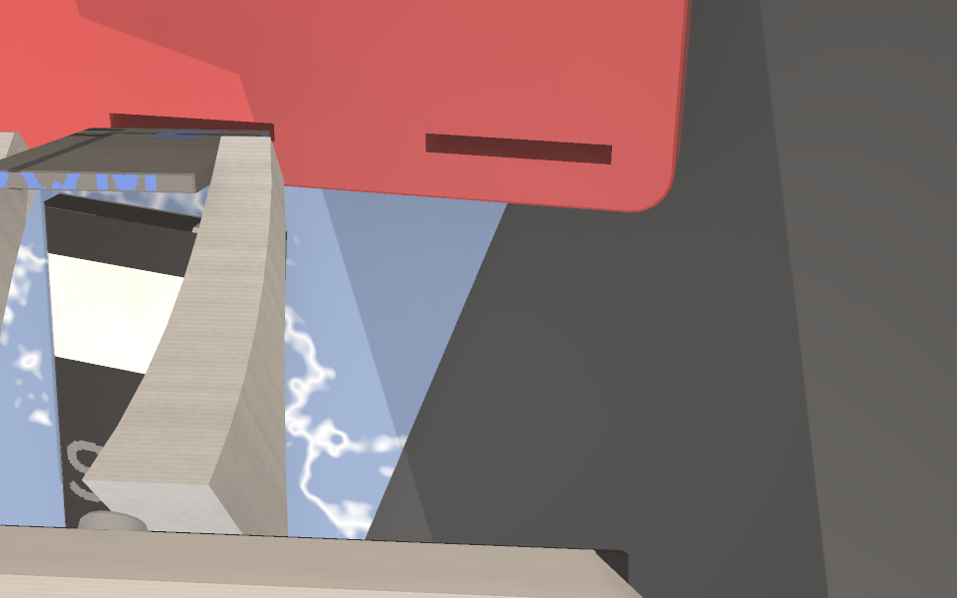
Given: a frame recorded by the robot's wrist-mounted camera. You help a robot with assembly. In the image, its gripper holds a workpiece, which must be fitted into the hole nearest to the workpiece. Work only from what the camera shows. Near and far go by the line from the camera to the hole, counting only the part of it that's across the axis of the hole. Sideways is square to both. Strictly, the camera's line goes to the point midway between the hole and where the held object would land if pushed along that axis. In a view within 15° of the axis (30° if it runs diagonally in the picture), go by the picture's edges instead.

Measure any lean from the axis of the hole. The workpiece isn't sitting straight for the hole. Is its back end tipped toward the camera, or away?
Toward
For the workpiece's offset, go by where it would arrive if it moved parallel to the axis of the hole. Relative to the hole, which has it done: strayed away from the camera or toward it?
toward
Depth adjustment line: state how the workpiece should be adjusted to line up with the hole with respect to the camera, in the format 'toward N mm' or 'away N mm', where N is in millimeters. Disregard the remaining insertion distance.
away 1 mm
